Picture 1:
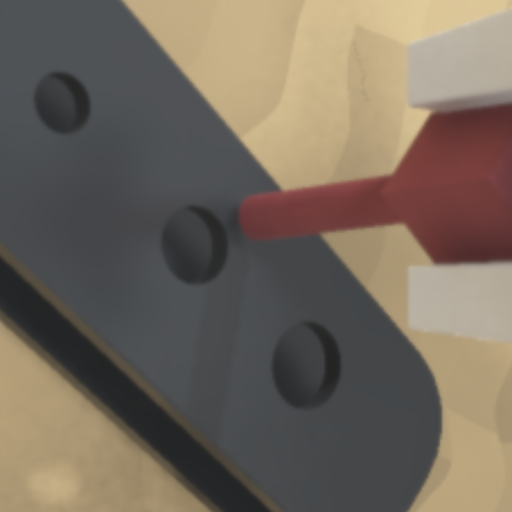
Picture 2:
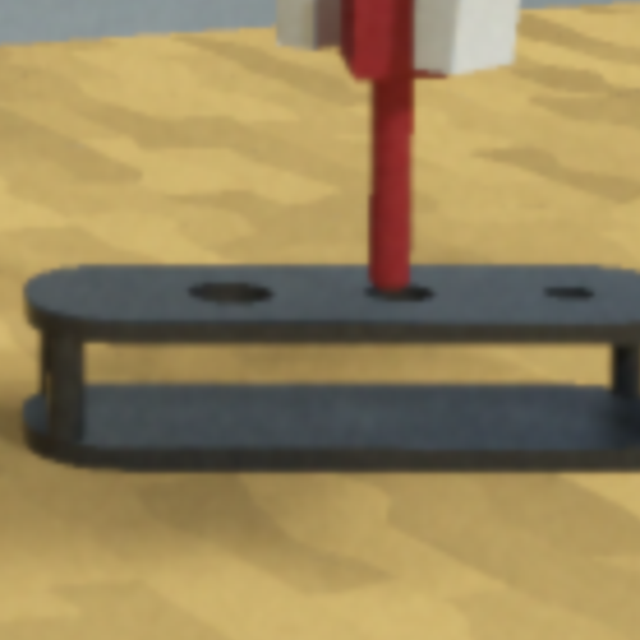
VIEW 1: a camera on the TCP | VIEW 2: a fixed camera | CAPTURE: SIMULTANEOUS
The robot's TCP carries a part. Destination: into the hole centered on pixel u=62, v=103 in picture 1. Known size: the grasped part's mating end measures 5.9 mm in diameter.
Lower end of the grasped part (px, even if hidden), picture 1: (252, 218)
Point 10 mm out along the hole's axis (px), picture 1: (107, 92)
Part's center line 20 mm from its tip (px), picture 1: (361, 203)
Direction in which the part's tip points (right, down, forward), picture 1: [-0.75, 0.00, 0.66]
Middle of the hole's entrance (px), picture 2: (569, 292)
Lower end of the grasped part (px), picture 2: (389, 285)
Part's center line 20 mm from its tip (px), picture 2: (391, 149)
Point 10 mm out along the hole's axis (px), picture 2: (571, 224)
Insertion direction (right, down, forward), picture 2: [0.01, 0.99, 0.17]
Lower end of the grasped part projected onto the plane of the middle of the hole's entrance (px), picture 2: (388, 305)
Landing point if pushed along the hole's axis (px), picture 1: (238, 219)

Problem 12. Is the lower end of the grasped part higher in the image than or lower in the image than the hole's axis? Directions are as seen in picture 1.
Lower

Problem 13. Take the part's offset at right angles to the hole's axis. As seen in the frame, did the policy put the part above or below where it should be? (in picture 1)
Below

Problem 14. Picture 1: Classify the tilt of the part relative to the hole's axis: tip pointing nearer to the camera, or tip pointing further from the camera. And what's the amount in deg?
Nearer, 4°

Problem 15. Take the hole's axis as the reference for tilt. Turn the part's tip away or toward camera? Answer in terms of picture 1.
away

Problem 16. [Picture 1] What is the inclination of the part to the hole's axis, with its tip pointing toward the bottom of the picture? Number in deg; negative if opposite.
1

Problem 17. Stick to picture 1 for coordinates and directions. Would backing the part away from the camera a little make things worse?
Yes

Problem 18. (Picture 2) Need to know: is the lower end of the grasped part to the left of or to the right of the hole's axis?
Left
